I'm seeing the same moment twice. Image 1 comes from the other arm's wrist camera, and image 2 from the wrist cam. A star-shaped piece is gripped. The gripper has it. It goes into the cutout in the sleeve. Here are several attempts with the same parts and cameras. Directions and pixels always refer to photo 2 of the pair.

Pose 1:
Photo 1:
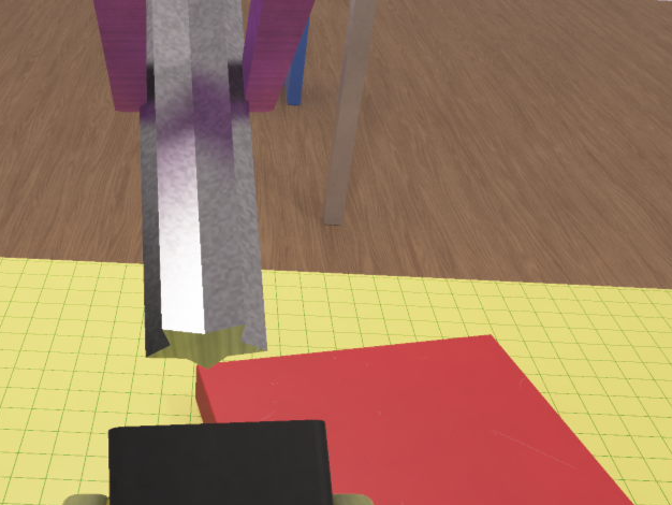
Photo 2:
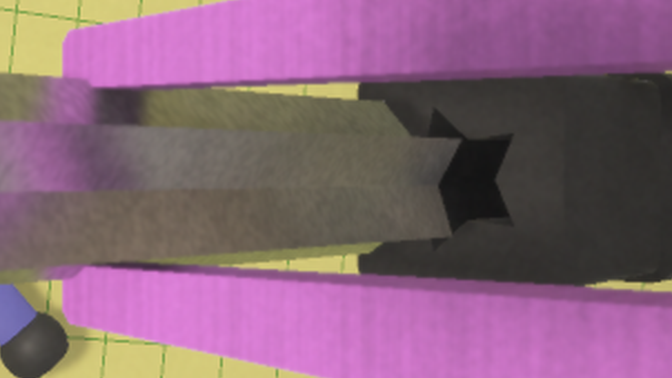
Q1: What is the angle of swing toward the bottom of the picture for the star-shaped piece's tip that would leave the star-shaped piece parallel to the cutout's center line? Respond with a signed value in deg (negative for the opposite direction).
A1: -1
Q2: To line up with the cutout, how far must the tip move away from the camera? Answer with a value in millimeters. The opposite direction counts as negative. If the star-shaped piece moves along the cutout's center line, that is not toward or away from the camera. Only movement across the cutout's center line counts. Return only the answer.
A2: 0.0
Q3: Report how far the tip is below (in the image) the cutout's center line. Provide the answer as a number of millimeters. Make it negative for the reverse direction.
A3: -0.1
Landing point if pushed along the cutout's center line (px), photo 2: (455, 178)

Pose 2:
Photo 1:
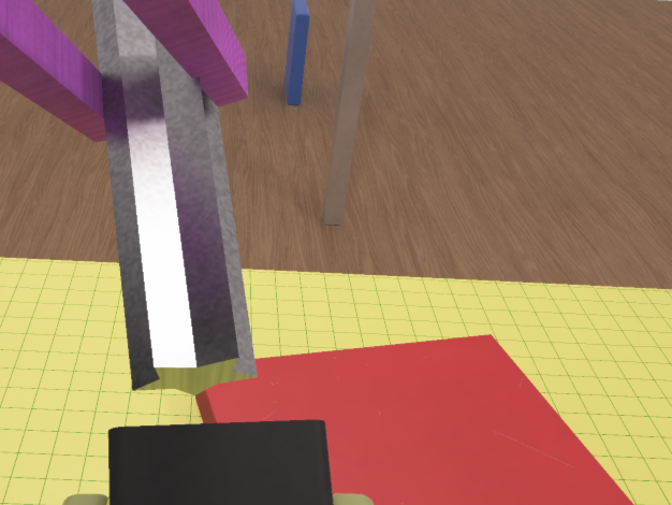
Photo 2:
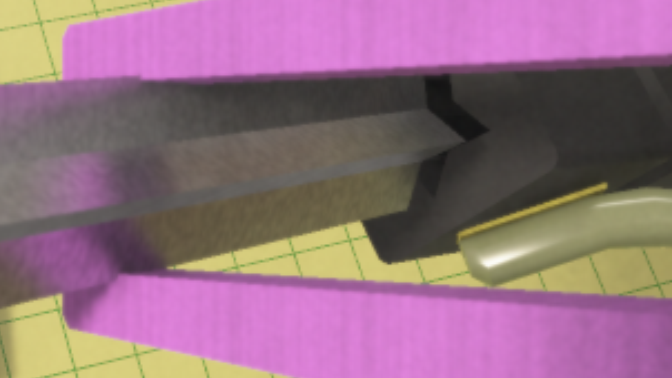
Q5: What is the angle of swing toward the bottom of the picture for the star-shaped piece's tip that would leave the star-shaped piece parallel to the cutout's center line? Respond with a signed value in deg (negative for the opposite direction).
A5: +3
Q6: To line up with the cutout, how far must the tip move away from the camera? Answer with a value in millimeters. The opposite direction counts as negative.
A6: +2.3
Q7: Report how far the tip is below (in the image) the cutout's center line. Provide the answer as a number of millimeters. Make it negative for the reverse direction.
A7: +0.8
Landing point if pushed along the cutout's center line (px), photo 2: (435, 127)

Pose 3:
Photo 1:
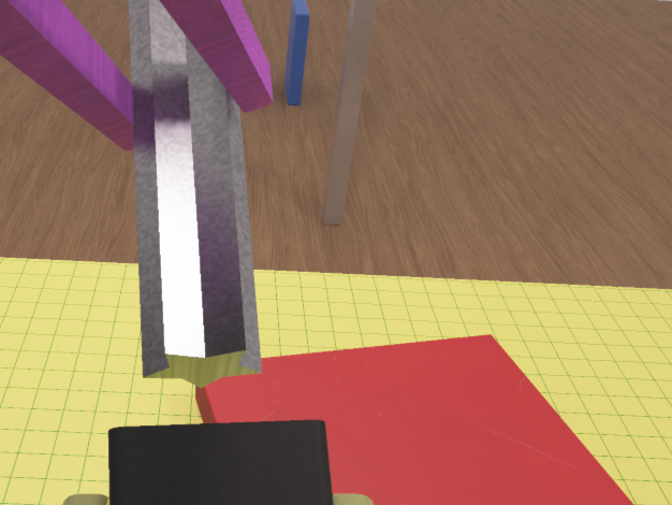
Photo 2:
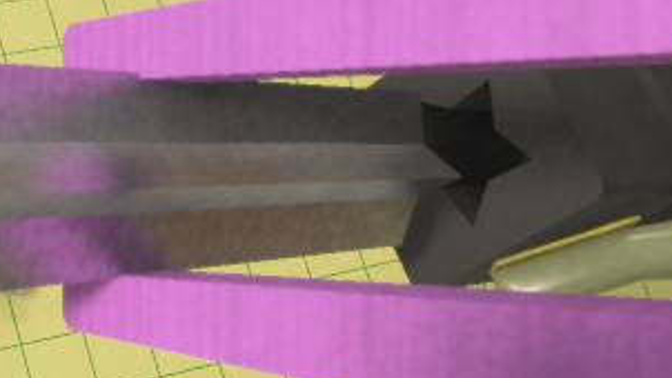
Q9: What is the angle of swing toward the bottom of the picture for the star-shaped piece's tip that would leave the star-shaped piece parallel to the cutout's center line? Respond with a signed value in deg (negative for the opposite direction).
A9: 0
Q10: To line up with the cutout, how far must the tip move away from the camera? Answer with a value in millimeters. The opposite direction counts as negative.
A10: -3.1
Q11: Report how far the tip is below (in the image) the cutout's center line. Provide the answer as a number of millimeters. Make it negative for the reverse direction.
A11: +1.9
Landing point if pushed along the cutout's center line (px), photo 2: (437, 165)

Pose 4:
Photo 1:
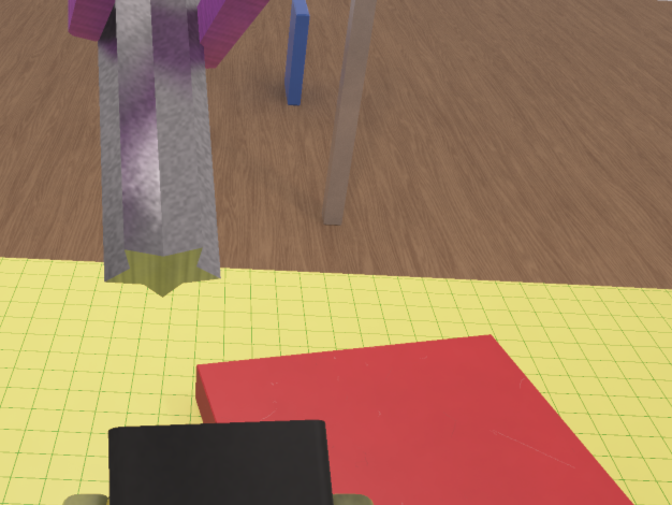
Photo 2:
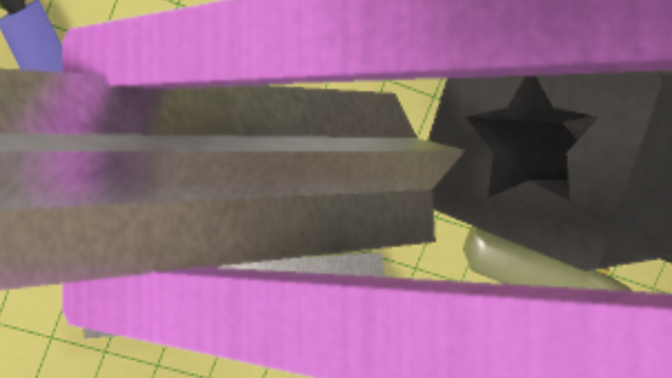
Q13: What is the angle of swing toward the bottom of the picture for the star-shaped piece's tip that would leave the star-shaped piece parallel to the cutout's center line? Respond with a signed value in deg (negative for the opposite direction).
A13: 0
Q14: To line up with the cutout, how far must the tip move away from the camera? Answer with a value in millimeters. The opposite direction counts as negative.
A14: -4.7
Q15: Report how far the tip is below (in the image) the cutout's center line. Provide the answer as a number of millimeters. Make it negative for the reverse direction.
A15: +4.6
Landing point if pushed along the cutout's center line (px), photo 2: (497, 172)

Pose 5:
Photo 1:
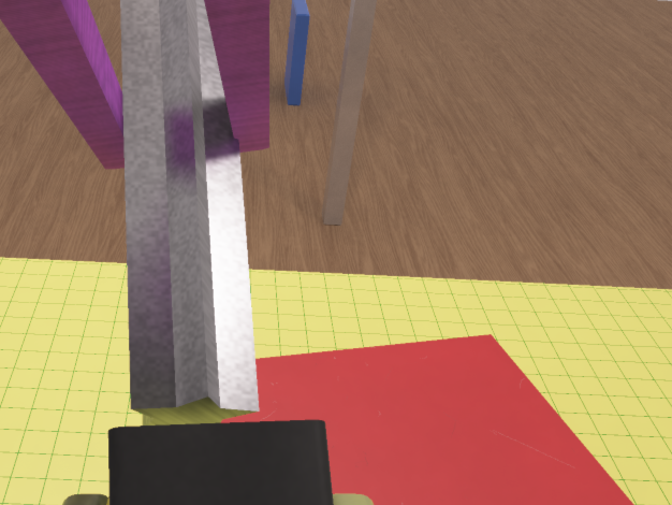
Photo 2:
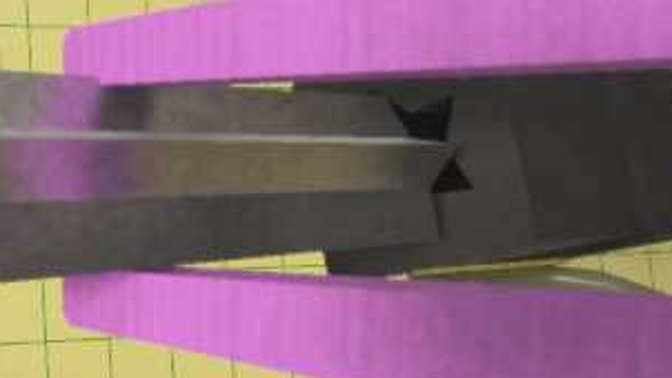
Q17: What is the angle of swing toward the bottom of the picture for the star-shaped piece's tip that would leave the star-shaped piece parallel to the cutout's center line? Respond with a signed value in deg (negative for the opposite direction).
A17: 0
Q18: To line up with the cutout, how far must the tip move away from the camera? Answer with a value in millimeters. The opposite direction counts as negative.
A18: +0.5
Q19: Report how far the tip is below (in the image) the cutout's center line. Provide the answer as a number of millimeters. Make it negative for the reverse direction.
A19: +2.6
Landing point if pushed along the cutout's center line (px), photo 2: (409, 176)
